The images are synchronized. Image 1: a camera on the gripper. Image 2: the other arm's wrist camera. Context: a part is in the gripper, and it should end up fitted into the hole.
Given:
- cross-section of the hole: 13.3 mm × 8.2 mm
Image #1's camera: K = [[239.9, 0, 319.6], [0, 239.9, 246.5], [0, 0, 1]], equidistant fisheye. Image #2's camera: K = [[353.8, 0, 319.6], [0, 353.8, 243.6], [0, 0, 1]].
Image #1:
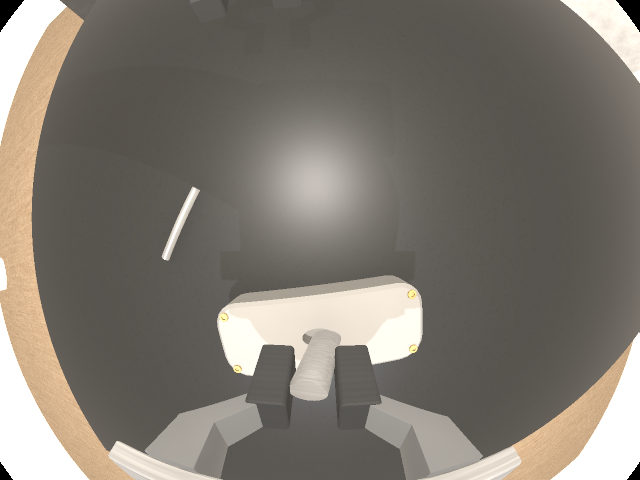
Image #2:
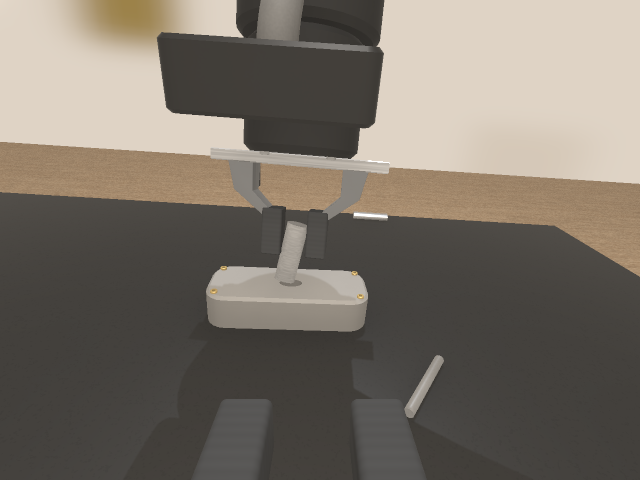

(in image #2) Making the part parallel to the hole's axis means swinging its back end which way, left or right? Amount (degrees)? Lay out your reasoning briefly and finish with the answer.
Tip at [284, 279]
30 mm back along its center line: [295, 233]
If it were straight, that would be at [285, 232]
The difference has a component of 10.2 px right
At about 1.82 px/mm, that's 10.2 / 1.82 = 5.6 mm
Its back end leans asin(5.6 / 30) = 11° that way, so its tip points left
=> left, 11°
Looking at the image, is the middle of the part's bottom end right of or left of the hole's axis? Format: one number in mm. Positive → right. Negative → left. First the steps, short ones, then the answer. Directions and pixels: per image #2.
Tip at [284, 279], hole at [290, 282]
Gap along the axis ≈ 2.4 mm
Pushed straight in, it lands at [284, 283]
Its miss has a component of 6.6 px left
Scale that way ≈ 1.7 px/mm
Offset = 6.6 / 1.7 = 3.9 mm
=> -3.9
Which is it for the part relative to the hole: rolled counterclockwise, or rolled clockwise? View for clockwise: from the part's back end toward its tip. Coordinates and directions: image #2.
clockwise
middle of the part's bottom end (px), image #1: [326, 337]
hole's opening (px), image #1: [317, 337]
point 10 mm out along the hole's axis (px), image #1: [317, 347]
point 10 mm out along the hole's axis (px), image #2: [291, 267]
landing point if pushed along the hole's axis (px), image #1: [326, 334]
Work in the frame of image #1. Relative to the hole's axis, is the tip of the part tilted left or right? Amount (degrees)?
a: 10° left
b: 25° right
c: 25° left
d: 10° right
d
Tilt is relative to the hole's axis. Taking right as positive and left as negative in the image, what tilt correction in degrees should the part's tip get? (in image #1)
-10°
